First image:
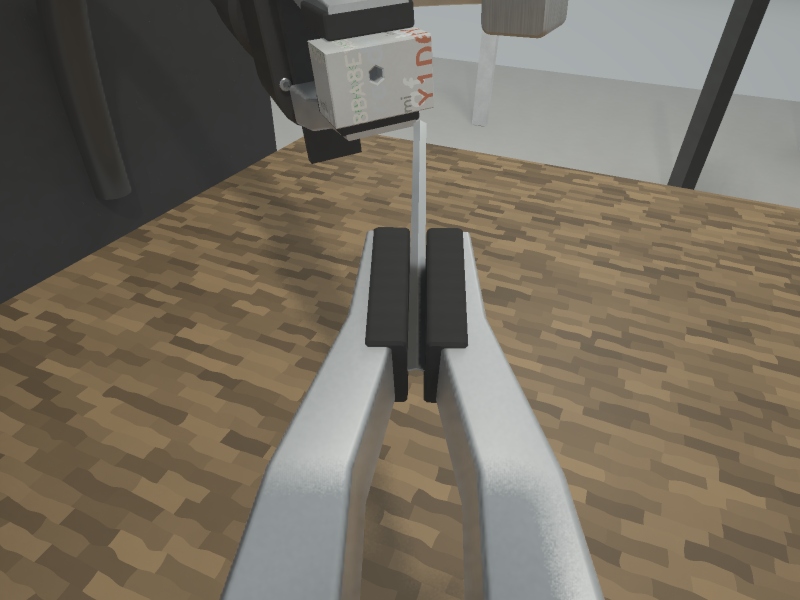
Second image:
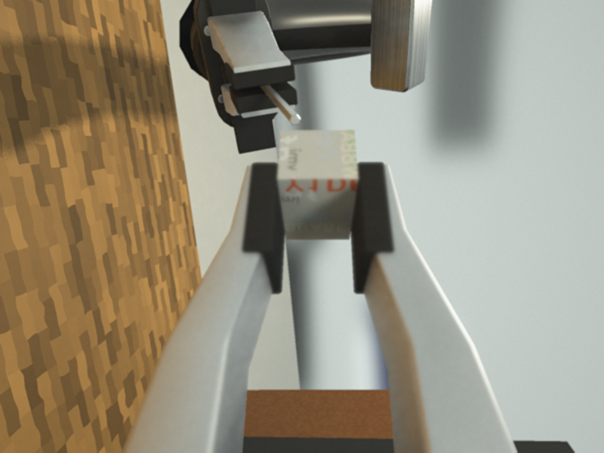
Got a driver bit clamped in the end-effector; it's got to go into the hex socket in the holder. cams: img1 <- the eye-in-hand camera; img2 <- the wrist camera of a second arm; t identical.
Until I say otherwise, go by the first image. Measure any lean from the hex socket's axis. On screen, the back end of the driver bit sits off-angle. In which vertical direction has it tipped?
Down

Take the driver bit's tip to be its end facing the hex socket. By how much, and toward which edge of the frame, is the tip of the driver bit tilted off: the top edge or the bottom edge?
19° toward the top edge

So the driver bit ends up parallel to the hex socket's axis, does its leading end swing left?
yes

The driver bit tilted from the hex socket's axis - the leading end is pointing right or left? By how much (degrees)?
24° right

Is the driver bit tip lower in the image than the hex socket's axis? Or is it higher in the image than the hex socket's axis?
lower

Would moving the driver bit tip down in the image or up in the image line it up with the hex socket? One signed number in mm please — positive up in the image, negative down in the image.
9
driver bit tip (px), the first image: (420, 125)
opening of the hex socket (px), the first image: (376, 75)
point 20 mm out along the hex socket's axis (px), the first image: (407, 96)
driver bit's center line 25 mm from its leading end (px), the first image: (418, 199)
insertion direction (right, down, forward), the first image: [-0.40, -0.56, 0.72]
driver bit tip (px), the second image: (295, 119)
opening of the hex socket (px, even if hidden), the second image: (325, 170)
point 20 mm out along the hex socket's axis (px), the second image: (324, 121)
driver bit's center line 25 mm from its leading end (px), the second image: (277, 100)
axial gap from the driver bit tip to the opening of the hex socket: 16 mm
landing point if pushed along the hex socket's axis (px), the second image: (293, 160)
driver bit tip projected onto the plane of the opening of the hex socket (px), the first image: (395, 107)
